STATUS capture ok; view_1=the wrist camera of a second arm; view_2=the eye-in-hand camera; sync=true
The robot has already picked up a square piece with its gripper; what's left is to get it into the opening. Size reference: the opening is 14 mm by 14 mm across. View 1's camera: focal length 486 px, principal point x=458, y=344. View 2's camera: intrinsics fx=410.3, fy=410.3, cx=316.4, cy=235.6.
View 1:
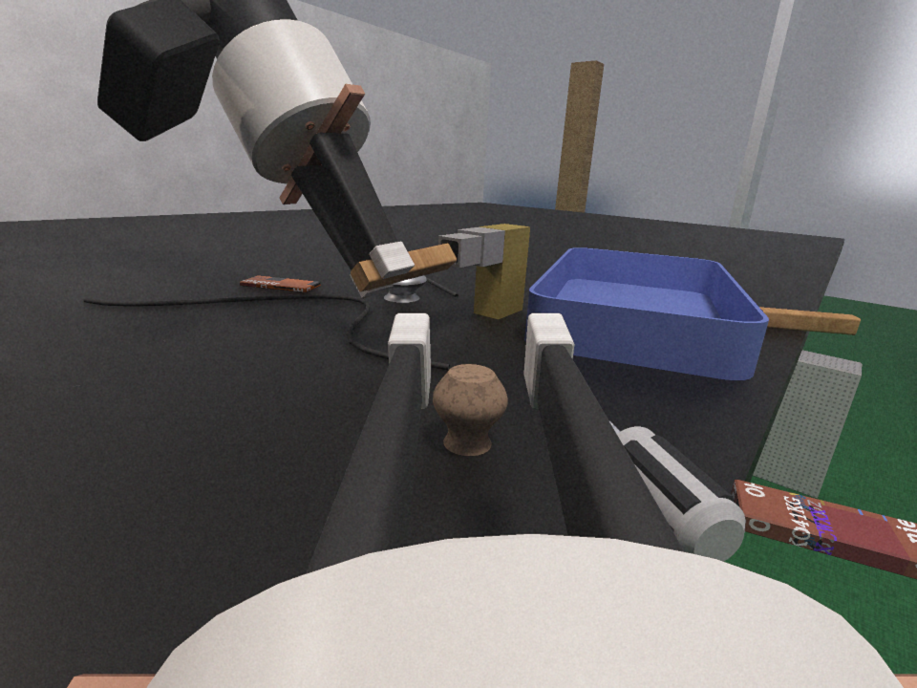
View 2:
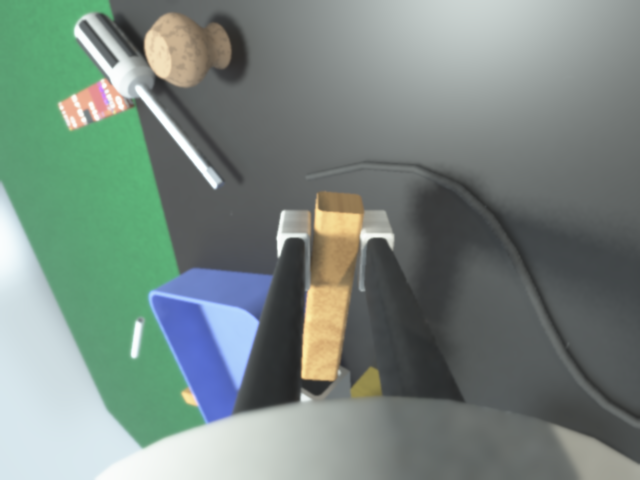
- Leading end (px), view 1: x=447, y=256
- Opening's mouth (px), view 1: x=449, y=251
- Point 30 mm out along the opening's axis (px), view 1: x=417, y=257
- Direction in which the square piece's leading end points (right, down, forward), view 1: [0.70, -0.29, 0.65]
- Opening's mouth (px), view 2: x=315, y=375
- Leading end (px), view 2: x=319, y=365
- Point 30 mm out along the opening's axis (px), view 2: x=308, y=308
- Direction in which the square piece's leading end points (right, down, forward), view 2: [-0.09, 0.86, 0.51]
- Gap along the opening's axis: 2.5 mm
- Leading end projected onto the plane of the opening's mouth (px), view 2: x=319, y=370
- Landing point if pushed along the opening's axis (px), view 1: x=449, y=256
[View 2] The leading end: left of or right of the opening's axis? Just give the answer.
Right
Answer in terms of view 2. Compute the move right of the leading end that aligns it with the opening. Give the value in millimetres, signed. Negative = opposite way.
-1.6
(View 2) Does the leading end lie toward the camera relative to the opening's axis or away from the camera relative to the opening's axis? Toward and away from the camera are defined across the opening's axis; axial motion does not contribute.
Away
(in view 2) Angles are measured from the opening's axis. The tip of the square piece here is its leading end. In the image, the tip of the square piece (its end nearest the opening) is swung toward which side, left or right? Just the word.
left
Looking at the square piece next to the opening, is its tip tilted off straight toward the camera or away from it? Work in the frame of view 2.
Its tip is tilted off away from the camera.
